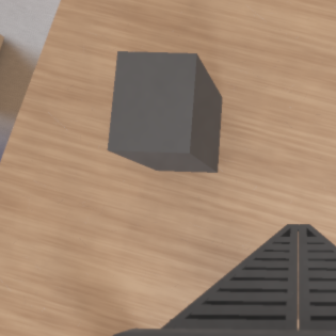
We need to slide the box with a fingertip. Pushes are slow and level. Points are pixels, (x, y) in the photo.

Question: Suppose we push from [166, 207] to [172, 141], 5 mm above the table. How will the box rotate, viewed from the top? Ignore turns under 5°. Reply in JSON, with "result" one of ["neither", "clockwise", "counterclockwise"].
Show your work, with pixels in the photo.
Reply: In the photo, it goes mostly up.
The center of mass is at [174, 119]. Projected to the push's height, it's at [188, 132].
The push's line passes left of the center of mass.
Pushing up, left of the center of mass, turns it clockwise.
Answer: {"result": "clockwise"}
